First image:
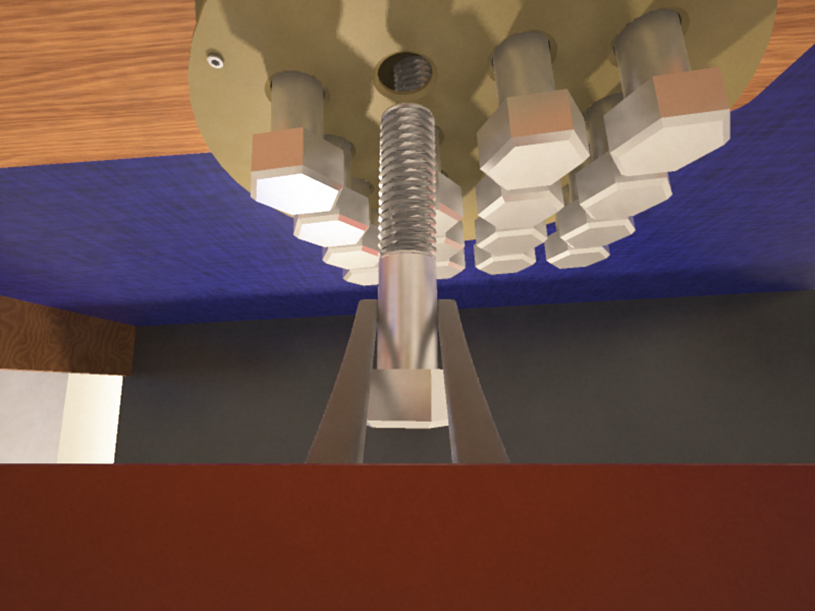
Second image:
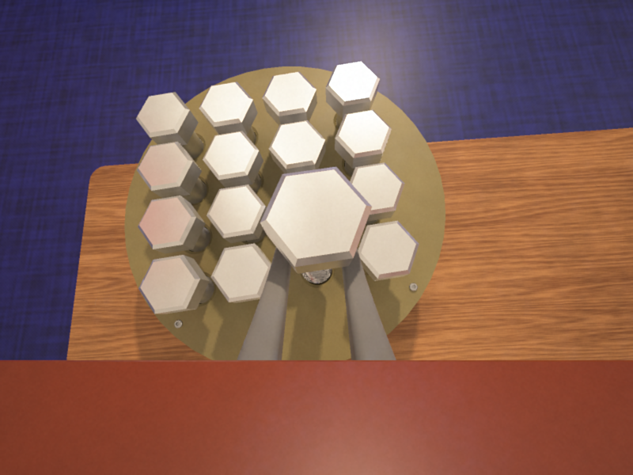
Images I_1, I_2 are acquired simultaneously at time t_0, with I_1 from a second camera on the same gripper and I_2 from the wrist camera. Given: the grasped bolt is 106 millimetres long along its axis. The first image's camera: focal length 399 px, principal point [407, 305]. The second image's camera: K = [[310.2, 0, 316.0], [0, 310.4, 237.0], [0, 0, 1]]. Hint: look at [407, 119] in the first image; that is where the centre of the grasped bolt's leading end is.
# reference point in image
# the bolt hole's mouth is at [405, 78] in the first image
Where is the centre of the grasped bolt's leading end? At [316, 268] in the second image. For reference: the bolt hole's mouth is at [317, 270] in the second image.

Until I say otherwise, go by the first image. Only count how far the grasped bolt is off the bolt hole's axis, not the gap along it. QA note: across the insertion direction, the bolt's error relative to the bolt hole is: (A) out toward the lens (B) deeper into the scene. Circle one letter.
A

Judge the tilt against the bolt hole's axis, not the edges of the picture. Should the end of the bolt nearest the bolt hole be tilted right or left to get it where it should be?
left

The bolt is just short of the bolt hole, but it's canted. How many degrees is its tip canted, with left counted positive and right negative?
-3°

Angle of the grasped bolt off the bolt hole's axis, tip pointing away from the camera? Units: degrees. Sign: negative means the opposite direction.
-1

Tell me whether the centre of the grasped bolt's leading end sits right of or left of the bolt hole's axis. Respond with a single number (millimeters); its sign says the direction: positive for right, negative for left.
0
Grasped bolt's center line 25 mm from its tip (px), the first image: [407, 183]
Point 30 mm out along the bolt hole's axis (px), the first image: [408, 149]
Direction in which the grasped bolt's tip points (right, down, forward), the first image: [0.00, -0.98, 0.19]
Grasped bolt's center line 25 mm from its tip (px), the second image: [316, 260]
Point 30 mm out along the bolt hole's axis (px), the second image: [315, 263]
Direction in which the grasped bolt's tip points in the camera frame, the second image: [0.00, 0.26, 0.97]
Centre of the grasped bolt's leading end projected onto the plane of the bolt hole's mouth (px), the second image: [317, 271]
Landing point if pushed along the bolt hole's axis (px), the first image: [405, 75]

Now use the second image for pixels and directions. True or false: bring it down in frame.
False

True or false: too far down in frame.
True
